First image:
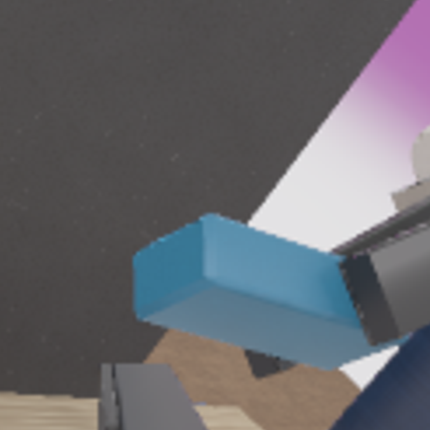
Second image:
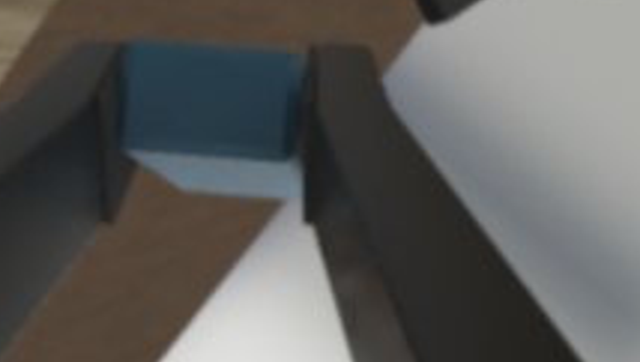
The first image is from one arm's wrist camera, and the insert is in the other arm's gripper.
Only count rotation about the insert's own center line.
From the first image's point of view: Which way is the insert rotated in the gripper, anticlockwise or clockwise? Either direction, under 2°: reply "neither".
anticlockwise
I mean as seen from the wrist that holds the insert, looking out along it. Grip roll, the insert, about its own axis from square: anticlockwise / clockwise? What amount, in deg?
clockwise, 4°
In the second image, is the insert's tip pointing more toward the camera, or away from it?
away
